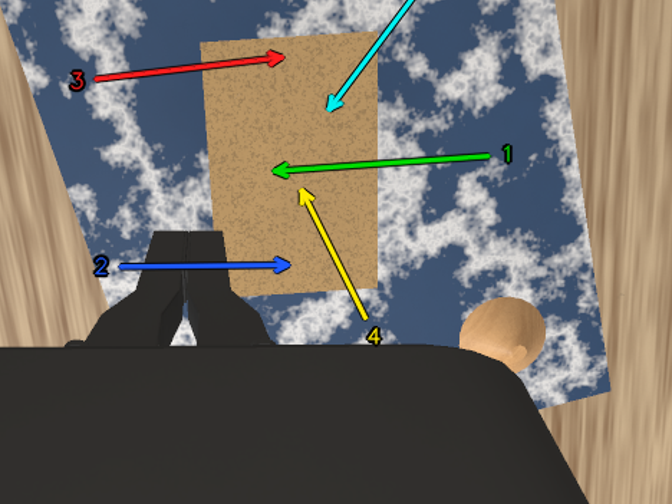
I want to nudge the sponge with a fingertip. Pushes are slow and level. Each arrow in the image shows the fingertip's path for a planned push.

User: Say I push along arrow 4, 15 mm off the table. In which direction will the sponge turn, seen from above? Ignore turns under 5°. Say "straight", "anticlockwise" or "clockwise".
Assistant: straight
